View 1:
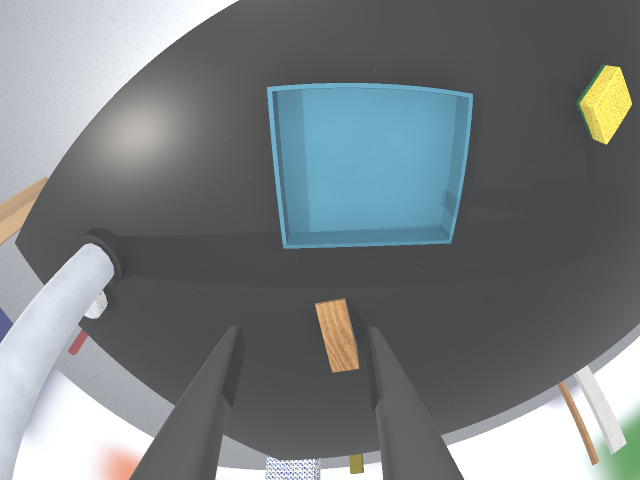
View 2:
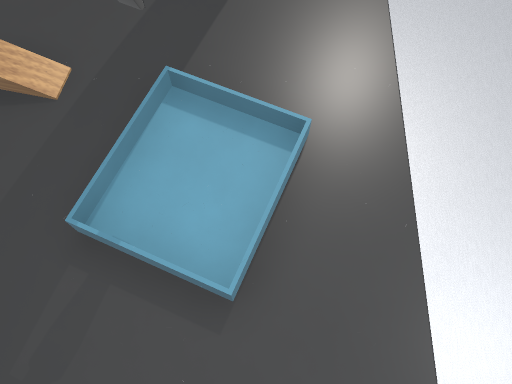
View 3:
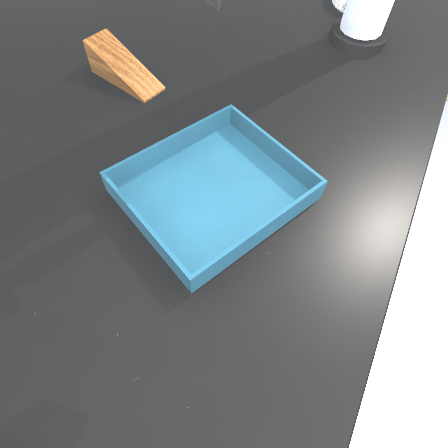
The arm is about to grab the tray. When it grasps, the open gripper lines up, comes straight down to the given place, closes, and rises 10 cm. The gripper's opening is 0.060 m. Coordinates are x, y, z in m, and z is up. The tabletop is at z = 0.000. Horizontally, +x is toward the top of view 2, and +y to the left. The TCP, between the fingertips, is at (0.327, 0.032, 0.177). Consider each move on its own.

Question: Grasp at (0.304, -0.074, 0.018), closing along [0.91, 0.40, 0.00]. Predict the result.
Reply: It slips out as the fingers close.

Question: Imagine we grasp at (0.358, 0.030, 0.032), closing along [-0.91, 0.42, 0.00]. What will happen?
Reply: The fingers miss it, and close on air.

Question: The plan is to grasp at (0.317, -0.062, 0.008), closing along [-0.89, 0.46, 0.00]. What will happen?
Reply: It's held firmly, and lifts cleanly.

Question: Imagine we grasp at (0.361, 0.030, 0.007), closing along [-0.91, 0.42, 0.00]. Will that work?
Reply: Yes.
